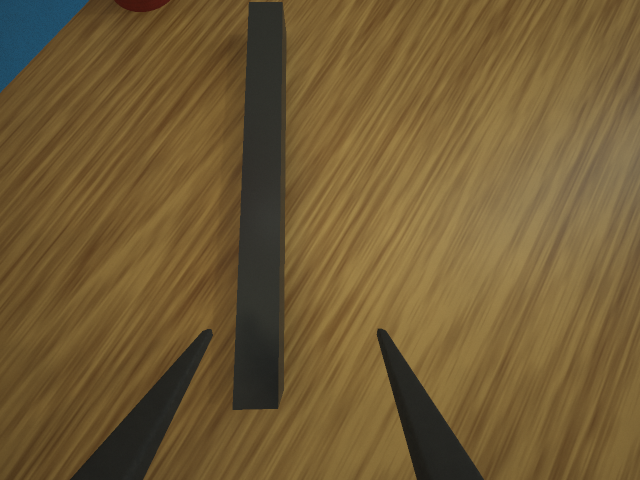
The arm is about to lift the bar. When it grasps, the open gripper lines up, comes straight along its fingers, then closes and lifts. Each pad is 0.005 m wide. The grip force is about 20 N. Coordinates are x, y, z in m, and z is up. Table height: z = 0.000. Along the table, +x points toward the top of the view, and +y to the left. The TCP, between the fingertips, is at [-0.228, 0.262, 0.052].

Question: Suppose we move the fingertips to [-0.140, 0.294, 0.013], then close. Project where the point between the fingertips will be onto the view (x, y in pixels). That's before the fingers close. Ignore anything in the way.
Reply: [254, 181]

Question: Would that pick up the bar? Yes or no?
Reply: Yes

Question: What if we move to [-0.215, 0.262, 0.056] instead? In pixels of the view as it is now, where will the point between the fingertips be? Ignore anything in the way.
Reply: [294, 302]

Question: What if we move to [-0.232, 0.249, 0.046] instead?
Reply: [323, 336]

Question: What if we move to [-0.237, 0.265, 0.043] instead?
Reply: [288, 346]
